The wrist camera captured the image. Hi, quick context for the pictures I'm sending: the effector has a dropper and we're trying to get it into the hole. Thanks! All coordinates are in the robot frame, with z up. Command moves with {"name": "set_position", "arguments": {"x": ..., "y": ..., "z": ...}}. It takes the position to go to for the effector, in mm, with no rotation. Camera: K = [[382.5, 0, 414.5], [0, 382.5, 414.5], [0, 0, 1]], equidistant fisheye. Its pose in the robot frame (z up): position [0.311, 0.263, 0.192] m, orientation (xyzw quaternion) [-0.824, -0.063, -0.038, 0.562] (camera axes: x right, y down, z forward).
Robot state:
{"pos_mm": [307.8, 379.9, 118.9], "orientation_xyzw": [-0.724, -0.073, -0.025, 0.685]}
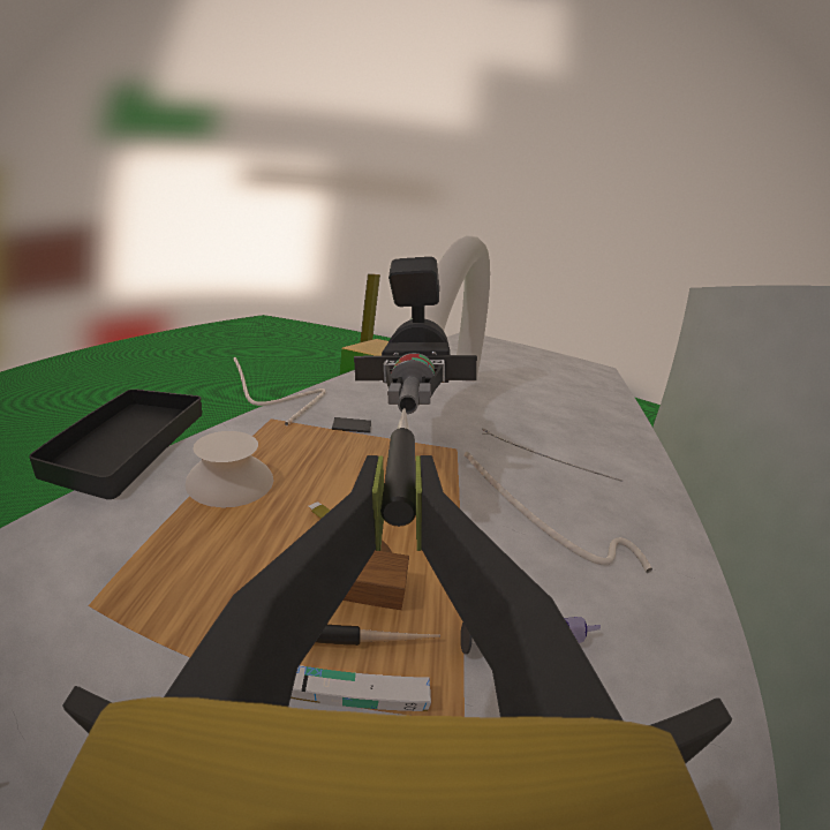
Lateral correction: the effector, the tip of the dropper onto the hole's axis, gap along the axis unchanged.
{"name": "set_position", "arguments": {"x": 308.9, "y": 379.8, "z": 113.4}}
